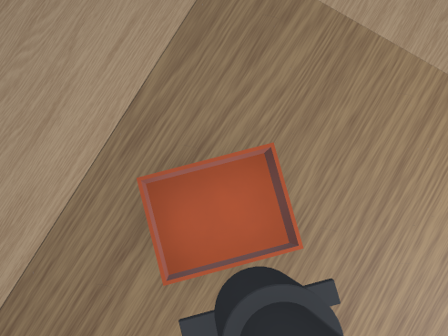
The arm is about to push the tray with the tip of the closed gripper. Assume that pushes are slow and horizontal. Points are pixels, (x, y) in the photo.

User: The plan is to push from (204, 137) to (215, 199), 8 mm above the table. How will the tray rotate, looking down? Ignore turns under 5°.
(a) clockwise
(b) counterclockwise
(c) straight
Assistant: c
